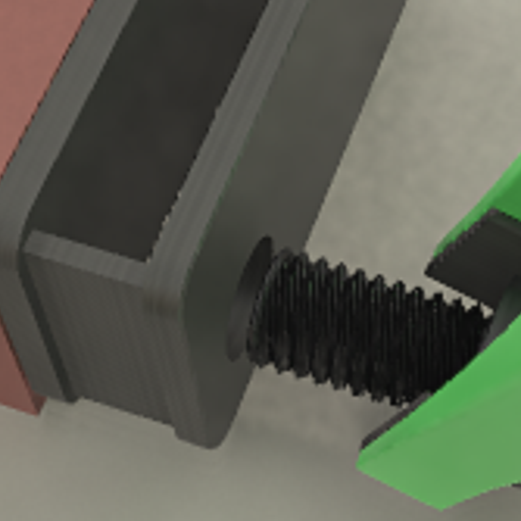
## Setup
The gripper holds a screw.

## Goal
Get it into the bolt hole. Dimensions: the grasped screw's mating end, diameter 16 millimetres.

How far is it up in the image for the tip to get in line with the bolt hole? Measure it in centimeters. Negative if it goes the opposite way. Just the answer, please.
0.02
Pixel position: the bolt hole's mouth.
(250, 298)
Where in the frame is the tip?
(267, 304)
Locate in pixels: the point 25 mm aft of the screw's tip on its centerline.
(455, 361)
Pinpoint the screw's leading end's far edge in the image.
(279, 308)
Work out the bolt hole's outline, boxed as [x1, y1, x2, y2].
[226, 235, 273, 361]
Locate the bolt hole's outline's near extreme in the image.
(235, 293)
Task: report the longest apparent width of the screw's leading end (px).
114 px
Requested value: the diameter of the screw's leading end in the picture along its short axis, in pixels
26 px
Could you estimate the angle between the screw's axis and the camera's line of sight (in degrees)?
77 deg
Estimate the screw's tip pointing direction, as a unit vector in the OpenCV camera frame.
[-0.94, -0.25, 0.24]
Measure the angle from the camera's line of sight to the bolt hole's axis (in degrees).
76 deg
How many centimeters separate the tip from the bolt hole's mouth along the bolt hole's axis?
0.24 cm
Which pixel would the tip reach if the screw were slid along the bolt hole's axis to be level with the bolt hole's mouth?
(250, 299)
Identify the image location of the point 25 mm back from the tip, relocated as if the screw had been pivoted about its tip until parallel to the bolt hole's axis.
(456, 361)
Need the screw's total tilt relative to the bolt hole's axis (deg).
0 deg
